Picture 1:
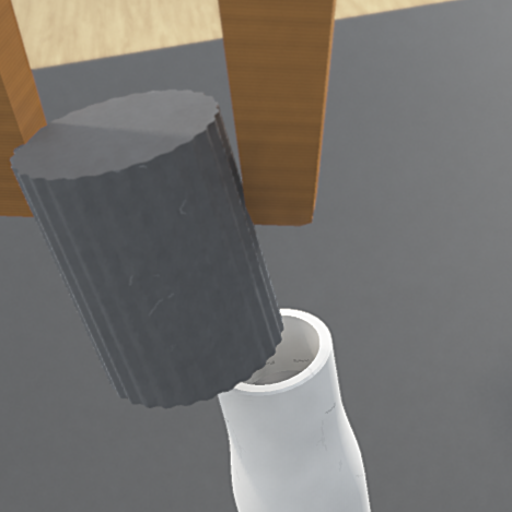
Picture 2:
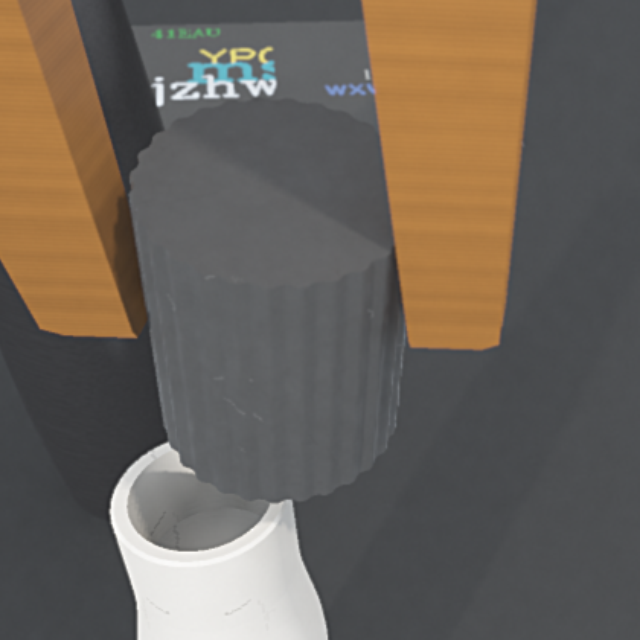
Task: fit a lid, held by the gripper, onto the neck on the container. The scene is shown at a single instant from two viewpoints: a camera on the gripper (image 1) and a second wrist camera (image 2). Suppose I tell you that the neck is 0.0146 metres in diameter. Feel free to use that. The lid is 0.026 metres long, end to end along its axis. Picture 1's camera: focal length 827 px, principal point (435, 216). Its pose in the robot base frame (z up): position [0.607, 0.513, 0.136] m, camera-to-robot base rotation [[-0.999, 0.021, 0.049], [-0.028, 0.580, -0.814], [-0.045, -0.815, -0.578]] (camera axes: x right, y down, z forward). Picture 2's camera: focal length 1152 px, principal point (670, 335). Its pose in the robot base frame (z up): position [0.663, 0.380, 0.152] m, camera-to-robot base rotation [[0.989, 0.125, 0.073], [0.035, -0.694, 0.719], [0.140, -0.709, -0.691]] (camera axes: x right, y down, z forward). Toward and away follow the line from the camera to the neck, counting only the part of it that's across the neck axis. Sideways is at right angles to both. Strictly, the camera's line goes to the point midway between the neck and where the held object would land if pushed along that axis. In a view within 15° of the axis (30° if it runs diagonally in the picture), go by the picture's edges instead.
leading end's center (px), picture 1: (197, 346)
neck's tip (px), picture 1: (270, 348)
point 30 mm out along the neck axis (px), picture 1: (221, 130)
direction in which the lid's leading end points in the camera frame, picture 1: [0.14, 0.85, 0.51]
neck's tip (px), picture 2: (201, 494)
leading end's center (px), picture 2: (283, 408)
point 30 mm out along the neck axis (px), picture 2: (140, 227)
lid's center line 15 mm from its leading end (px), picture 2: (281, 294)
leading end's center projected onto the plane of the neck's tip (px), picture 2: (289, 452)
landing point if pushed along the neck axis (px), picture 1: (208, 384)
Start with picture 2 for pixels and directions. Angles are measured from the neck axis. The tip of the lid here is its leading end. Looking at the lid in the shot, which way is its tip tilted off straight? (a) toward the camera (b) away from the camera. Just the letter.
b
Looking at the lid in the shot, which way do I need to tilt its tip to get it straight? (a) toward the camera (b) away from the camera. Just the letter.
a
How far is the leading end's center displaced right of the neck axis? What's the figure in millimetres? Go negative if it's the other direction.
+7.8
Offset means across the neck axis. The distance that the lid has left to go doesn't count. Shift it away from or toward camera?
Toward
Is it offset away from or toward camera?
Away
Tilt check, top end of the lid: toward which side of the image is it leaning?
Right
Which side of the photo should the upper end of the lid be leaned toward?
The left.
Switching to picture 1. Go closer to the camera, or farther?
Farther.
